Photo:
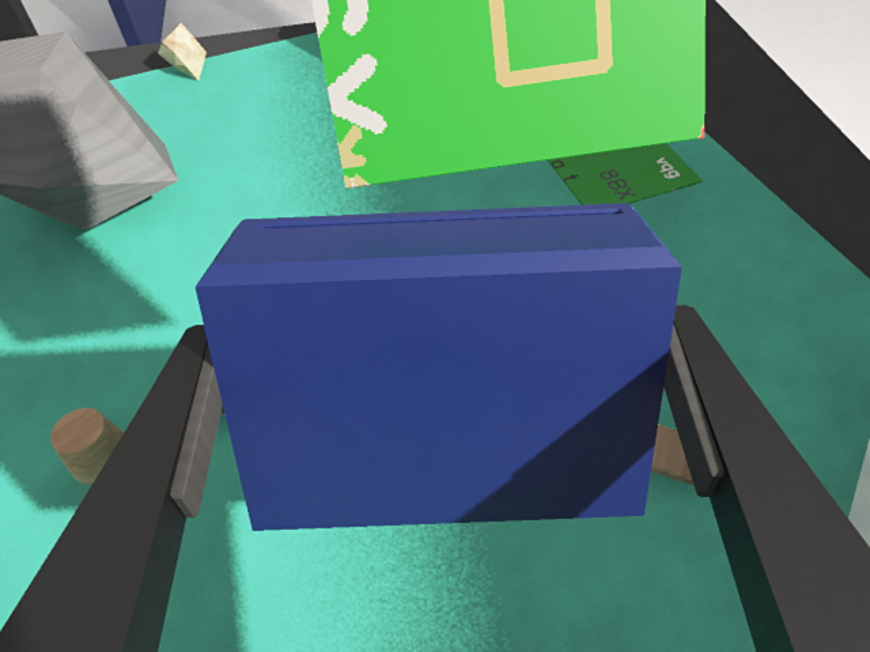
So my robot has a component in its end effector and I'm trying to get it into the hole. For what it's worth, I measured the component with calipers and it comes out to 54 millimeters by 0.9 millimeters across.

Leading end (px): [523, 163]

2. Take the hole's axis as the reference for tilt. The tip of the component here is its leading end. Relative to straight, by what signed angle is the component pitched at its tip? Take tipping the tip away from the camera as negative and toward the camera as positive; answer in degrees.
+8°

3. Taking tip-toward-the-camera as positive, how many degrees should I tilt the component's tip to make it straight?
-8 degrees

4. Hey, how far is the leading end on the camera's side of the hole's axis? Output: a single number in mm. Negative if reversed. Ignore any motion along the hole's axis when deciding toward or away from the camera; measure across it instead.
-3
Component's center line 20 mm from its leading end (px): [511, 18]
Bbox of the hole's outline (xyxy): [267, 209, 614, 227]

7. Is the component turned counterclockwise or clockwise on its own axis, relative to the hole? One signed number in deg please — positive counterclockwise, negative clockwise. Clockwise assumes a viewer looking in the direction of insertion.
1

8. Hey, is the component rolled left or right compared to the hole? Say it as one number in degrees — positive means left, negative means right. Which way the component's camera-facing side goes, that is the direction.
-1

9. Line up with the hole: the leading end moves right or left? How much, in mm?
Left, 13 mm

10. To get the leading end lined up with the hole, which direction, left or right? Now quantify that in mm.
Left, 13 mm
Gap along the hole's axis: 8 mm
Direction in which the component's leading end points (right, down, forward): [0.13, 0.93, 0.35]
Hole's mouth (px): [440, 218]

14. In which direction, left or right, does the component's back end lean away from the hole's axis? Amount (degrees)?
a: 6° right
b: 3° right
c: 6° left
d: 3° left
c
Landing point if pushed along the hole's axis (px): [522, 210]
